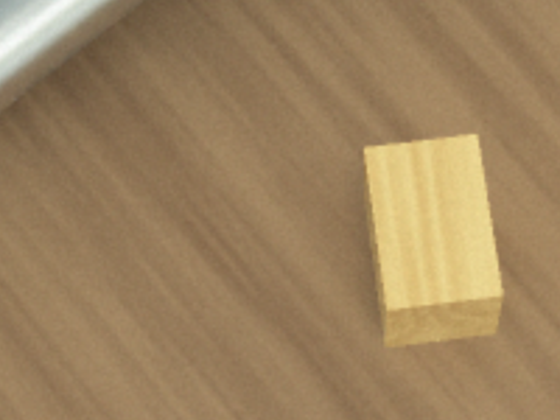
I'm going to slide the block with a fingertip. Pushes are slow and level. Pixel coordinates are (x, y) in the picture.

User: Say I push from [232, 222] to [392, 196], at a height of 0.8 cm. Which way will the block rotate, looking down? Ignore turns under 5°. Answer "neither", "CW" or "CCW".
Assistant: CW
